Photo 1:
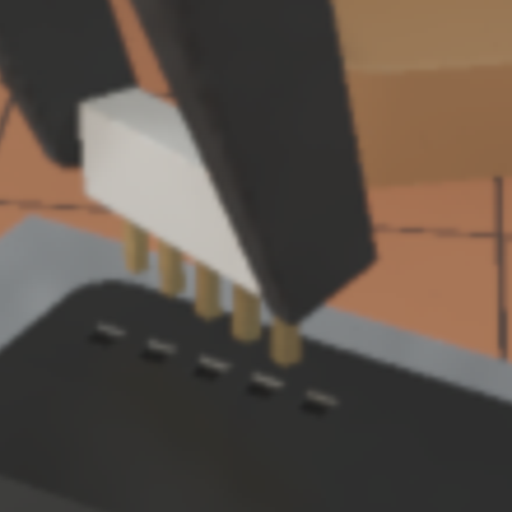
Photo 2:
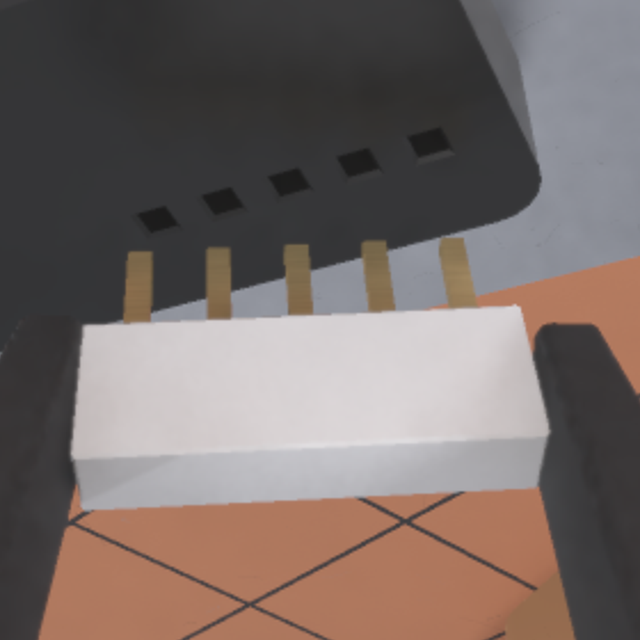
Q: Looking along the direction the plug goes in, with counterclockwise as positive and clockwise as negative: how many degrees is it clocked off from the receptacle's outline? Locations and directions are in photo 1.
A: -24°

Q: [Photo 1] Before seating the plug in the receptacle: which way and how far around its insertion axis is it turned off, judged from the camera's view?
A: clockwise 24°

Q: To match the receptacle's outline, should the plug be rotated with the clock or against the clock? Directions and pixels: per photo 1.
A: against

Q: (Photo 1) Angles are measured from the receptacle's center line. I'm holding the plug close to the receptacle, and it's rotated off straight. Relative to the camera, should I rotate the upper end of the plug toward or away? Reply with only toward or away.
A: toward

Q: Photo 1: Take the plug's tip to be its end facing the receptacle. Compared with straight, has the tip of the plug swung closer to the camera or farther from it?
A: closer

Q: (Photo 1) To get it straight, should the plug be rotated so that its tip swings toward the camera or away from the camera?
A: Away from the camera

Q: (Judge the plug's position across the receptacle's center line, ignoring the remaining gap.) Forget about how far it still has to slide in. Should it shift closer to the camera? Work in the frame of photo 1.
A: Yes

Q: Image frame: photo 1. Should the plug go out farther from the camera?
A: No

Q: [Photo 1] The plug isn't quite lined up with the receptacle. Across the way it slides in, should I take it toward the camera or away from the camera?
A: toward

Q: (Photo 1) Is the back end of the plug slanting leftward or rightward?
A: It slants leftward.
